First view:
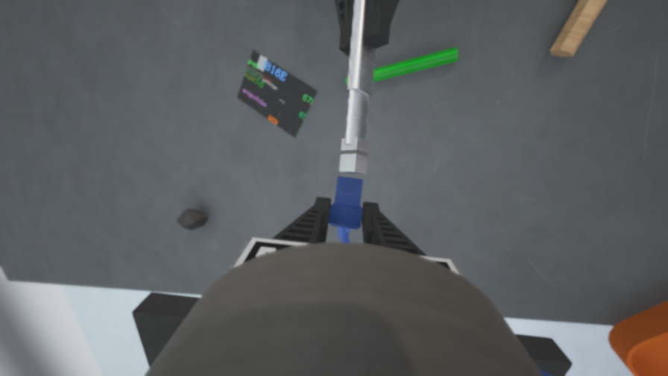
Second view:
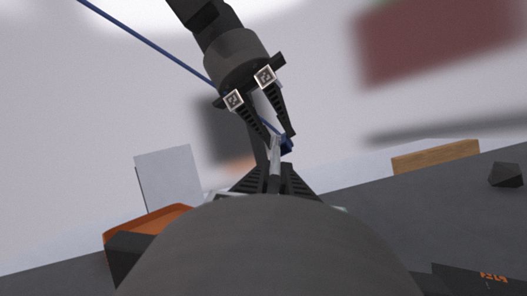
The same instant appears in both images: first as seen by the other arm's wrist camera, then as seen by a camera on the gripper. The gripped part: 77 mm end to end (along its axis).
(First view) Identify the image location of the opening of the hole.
(350, 178)
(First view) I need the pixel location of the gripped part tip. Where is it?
(352, 172)
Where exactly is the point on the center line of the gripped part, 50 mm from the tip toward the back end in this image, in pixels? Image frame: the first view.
(362, 61)
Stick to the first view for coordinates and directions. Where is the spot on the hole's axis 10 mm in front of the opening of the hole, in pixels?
(353, 158)
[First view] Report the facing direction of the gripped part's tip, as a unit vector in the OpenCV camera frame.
[-0.08, 1.00, 0.00]
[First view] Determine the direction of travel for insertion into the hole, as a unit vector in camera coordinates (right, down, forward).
[-0.13, 0.99, 0.00]
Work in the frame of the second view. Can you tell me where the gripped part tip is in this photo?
(275, 138)
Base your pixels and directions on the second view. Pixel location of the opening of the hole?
(283, 149)
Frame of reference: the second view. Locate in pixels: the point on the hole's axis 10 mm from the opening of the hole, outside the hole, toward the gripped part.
(283, 153)
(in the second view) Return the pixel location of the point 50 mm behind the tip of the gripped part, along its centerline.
(274, 162)
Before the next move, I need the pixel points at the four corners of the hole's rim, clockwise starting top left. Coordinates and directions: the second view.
(276, 147), (285, 143), (289, 151), (281, 155)
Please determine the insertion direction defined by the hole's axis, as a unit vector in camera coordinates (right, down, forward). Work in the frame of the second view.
[0.11, -0.39, 0.92]
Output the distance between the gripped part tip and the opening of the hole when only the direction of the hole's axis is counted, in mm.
2.1 mm
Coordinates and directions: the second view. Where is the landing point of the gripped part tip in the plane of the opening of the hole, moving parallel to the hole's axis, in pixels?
(275, 138)
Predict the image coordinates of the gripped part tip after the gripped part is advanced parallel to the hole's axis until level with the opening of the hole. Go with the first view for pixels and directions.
(352, 177)
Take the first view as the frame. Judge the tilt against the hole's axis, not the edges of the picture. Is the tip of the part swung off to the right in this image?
Yes.
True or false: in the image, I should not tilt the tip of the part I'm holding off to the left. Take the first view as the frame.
False
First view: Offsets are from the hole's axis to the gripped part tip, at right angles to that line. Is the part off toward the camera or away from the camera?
toward the camera
